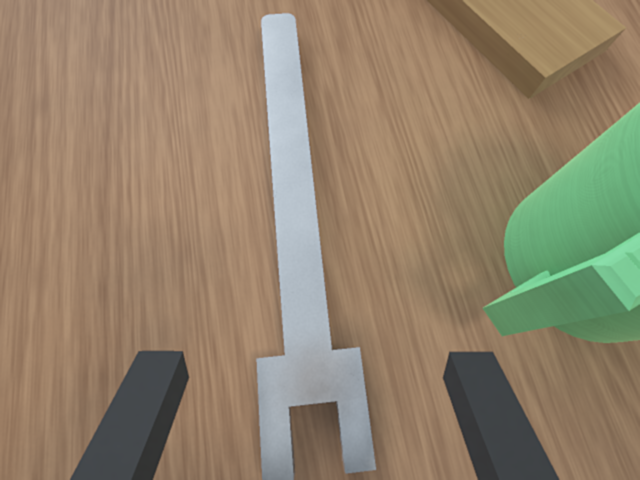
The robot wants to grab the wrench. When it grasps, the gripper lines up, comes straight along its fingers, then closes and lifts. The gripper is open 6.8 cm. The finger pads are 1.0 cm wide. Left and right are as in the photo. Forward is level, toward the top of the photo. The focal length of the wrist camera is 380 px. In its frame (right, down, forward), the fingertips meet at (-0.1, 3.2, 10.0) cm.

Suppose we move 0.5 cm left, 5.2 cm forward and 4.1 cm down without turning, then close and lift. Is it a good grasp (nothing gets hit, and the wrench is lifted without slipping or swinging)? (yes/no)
no

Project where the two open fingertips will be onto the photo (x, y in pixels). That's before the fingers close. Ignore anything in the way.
(223, 232) and (388, 233)
